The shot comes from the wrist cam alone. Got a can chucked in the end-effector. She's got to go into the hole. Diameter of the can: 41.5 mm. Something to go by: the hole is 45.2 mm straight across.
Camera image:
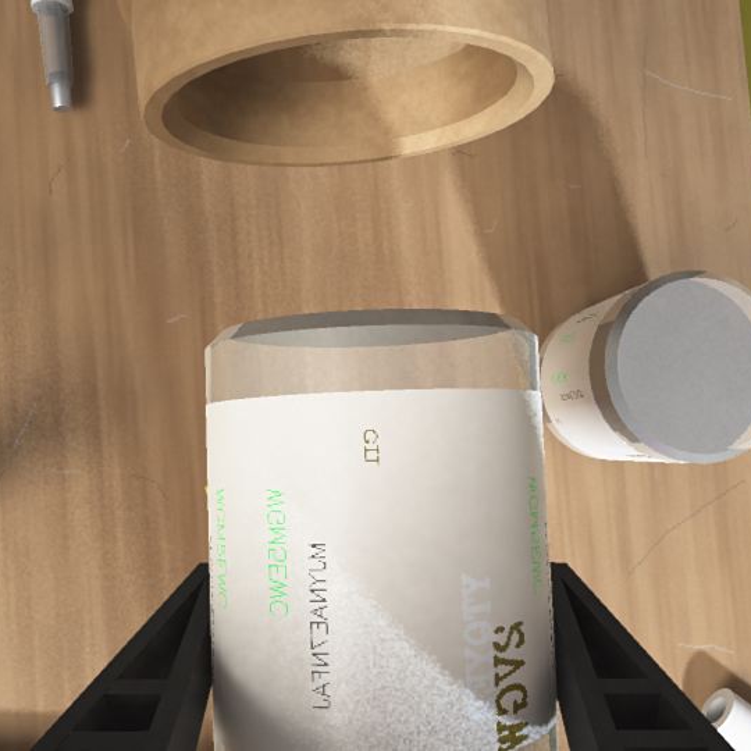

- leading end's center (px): [371, 331]
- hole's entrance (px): [349, 112]
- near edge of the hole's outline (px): [343, 47]
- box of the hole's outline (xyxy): [177, 45, 518, 159]
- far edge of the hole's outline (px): [354, 157]
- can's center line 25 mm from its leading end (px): [379, 530]
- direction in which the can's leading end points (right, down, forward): [-0.04, -1.00, 0.09]
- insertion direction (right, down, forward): [-0.10, -0.99, 0.04]
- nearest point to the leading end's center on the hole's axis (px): [372, 334]
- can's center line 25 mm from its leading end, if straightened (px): [391, 528]
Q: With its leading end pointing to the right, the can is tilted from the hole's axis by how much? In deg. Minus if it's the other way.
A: 4
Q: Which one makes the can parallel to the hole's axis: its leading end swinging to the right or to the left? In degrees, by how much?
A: left, 4 degrees
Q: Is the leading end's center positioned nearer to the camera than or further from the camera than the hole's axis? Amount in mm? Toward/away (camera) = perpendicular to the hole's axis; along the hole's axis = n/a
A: nearer, 5.2 mm
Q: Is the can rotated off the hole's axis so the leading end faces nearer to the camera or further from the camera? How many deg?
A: further, 2 degrees
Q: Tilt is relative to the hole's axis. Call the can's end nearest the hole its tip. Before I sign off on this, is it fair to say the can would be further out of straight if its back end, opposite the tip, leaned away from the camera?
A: No
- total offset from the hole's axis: 5.2 mm
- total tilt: 4 degrees
